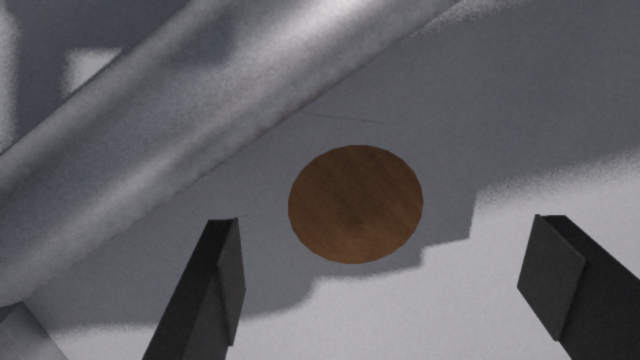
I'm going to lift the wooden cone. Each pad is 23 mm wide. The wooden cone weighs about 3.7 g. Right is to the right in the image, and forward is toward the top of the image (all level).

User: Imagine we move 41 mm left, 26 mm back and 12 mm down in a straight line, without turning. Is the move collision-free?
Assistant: Yes.
